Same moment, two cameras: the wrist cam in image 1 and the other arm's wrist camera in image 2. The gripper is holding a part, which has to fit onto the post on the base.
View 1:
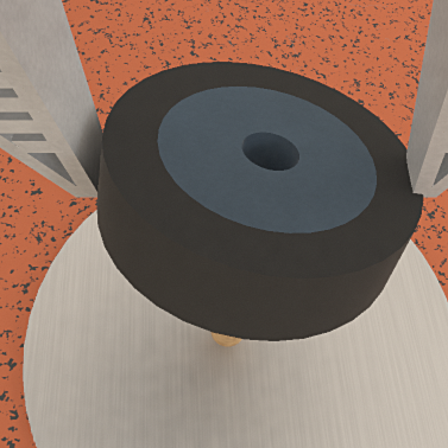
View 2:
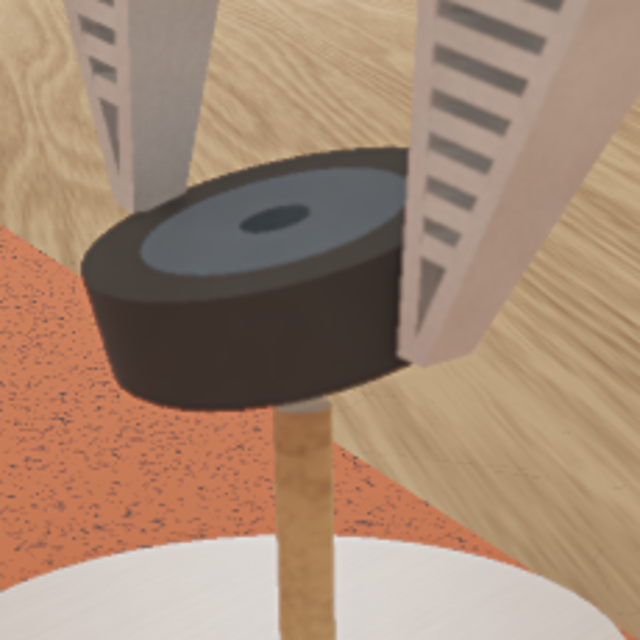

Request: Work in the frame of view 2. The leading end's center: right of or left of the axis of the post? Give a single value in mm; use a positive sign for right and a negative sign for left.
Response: 0.5
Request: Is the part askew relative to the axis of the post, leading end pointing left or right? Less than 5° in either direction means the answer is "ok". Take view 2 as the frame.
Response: right
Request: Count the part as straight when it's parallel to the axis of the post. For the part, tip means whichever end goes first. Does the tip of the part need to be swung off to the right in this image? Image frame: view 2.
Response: No.
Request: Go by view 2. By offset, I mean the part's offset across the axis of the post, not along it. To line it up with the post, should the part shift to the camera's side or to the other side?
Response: the other side
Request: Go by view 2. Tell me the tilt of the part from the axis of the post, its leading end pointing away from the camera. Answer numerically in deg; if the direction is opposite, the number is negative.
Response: 7
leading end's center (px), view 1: (251, 216)
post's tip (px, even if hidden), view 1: (251, 252)
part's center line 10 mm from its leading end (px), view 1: (264, 171)
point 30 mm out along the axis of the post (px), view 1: (282, 151)
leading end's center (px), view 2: (303, 326)
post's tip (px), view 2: (302, 404)
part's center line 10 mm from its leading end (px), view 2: (284, 251)
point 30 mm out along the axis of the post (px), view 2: (296, 166)
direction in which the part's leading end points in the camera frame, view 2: [0.20, 0.86, 0.48]
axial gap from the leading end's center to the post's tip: 10.6 mm
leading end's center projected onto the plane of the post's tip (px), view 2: (305, 408)
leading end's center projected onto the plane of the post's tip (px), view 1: (242, 247)
